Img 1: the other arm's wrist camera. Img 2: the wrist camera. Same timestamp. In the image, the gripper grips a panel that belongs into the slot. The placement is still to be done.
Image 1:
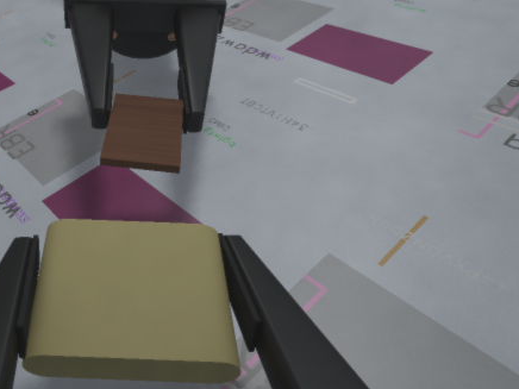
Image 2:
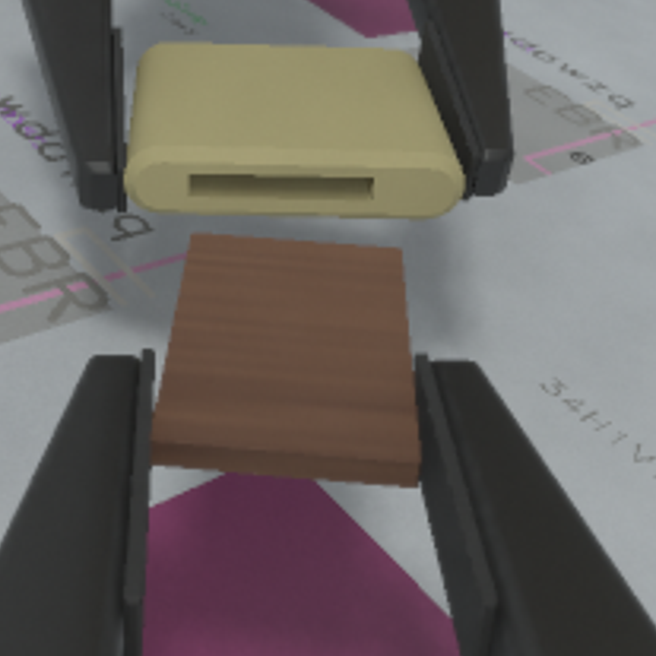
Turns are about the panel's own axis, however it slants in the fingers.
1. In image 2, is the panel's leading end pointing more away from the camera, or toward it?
away
